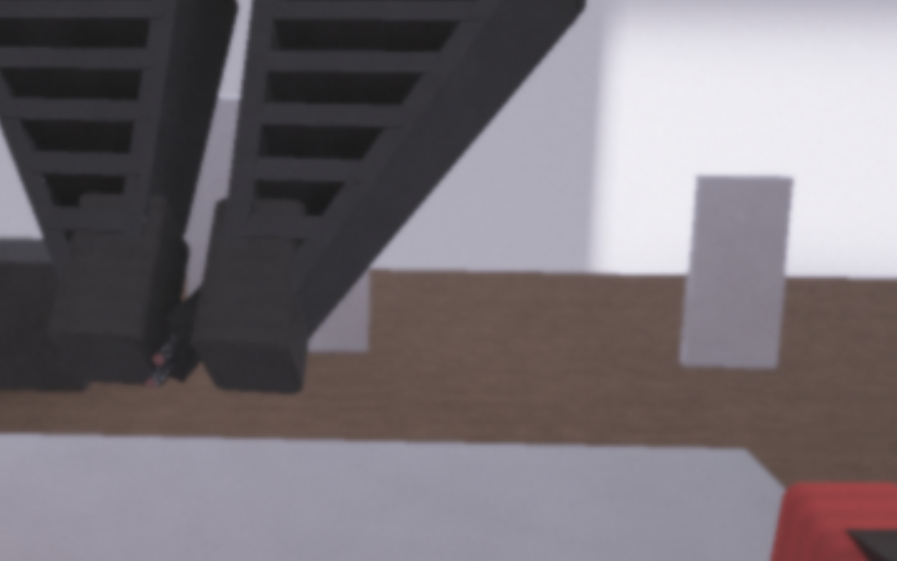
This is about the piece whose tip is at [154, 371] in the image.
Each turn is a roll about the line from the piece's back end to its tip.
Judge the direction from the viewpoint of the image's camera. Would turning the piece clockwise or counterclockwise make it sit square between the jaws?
Counterclockwise
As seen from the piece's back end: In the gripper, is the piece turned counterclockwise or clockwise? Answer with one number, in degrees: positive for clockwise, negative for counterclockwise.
-18
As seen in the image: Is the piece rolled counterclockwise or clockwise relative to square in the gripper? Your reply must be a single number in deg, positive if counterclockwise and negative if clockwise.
-18
